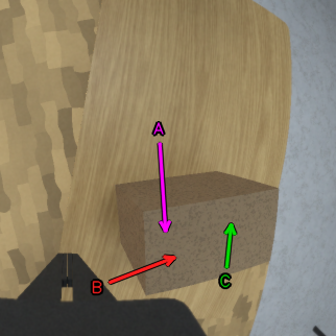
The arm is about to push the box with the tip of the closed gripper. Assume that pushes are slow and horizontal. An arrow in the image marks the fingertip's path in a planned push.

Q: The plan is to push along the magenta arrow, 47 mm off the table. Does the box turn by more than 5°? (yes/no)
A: yes
